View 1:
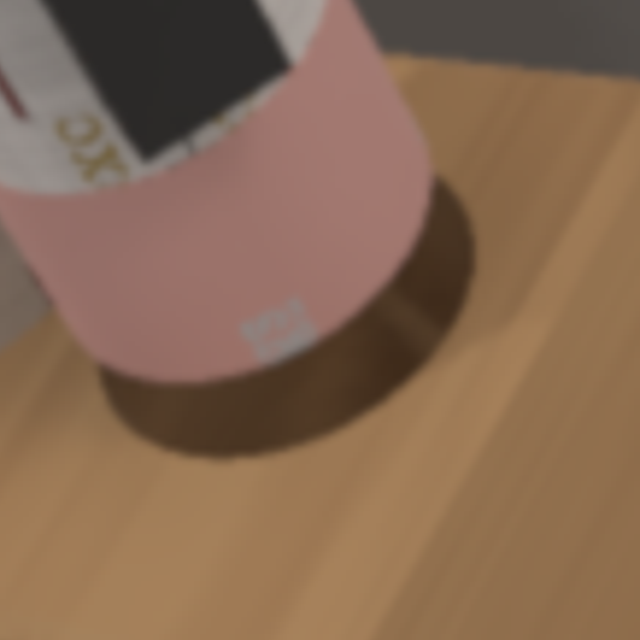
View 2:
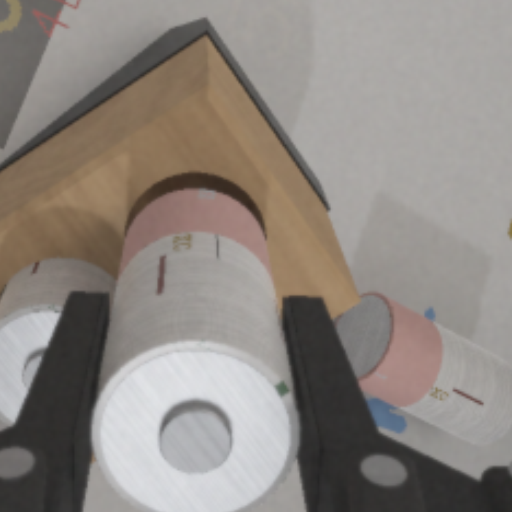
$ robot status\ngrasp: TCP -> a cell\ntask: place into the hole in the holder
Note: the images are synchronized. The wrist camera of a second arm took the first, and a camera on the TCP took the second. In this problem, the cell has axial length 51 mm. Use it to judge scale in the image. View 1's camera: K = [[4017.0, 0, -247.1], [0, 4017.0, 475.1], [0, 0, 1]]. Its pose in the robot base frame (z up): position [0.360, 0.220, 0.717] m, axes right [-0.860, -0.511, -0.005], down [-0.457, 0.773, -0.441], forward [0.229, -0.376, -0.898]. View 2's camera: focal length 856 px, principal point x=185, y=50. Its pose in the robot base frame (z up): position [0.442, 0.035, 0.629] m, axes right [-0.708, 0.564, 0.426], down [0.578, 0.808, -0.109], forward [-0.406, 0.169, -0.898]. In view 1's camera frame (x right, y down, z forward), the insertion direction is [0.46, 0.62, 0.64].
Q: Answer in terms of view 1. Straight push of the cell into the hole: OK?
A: Yes. It's lined up and straight, so guide it straight in.
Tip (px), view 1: x=244, y=231
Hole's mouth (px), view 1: x=282, y=301
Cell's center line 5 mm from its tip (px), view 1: x=215, y=181
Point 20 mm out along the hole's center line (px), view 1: x=165, y=98
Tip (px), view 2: x=195, y=255
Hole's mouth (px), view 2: x=195, y=239
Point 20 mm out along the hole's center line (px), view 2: x=195, y=291
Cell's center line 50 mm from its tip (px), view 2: x=195, y=436
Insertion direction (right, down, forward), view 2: [0.01, -0.21, 0.98]
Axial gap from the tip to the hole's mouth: 7.0 mm
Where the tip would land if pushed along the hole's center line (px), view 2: x=195, y=239
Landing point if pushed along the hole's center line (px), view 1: x=284, y=300
